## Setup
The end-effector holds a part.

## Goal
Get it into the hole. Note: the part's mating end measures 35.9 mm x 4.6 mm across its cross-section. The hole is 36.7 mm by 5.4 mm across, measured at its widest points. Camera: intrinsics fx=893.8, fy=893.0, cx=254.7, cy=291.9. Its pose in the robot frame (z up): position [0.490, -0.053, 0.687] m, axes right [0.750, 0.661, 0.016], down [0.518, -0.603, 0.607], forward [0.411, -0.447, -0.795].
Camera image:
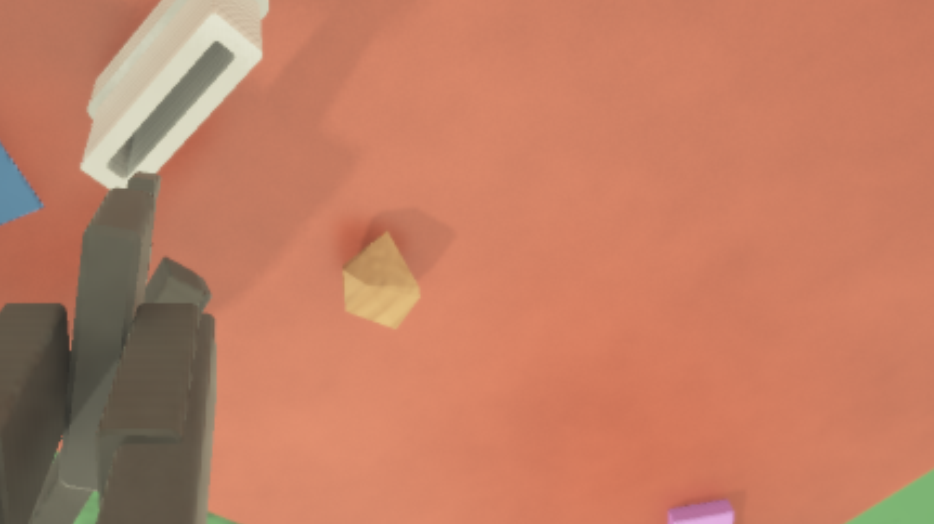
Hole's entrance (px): (168, 113)
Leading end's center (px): (138, 257)
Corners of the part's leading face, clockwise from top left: (135, 170), (161, 174), (140, 339), (116, 335)
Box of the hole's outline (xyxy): [104, 38, 237, 180]
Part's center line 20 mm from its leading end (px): (123, 297)
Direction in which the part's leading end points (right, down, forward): [0.00, -0.36, 0.93]
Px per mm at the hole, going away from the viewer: 4.5
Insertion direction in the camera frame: [-0.02, -0.61, 0.79]
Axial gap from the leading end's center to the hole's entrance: 31 mm
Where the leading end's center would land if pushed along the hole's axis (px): (150, 173)
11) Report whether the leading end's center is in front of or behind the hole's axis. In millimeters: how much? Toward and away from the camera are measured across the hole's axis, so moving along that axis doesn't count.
14 mm behind
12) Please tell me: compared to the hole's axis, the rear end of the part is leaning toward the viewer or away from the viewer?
Toward
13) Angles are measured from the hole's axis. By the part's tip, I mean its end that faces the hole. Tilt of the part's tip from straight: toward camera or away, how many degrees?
Away, 16°
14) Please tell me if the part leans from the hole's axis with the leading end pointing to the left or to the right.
Right
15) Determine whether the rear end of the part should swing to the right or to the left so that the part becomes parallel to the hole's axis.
Right
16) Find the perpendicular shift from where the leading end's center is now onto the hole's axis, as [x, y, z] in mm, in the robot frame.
[-5.8, 13.3, 0.0]
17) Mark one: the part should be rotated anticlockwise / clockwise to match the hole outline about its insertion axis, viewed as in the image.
clockwise
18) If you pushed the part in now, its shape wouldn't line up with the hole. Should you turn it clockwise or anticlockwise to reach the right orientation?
Turn it clockwise.
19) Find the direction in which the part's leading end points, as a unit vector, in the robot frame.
[0.20, -0.20, -0.96]
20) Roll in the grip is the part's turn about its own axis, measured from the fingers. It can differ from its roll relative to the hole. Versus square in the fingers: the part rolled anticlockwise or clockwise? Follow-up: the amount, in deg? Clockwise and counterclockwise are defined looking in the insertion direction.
9° clockwise
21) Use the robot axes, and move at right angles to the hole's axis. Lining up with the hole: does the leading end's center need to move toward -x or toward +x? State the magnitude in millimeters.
6 mm -x
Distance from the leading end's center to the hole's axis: 15 mm
